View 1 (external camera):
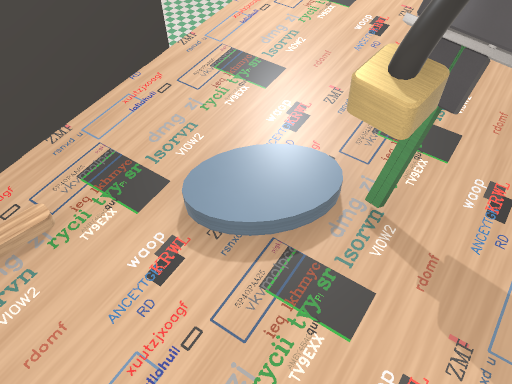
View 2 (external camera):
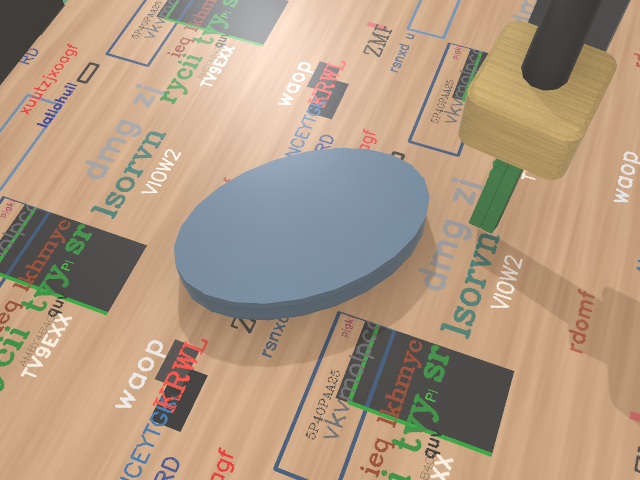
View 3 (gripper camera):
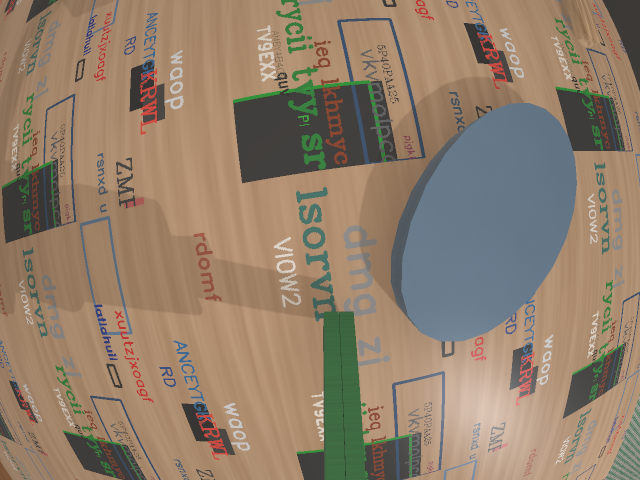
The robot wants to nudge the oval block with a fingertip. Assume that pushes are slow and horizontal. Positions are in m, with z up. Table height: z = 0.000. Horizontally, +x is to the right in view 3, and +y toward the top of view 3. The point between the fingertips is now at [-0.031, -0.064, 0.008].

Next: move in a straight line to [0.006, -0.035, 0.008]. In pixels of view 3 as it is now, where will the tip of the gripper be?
[424, 251]

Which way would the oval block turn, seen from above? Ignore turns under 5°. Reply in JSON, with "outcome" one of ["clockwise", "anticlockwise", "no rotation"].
{"outcome": "no rotation"}

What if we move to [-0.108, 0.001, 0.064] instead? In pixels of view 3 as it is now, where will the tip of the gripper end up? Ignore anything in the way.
[80, 142]

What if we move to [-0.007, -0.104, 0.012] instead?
[388, 399]
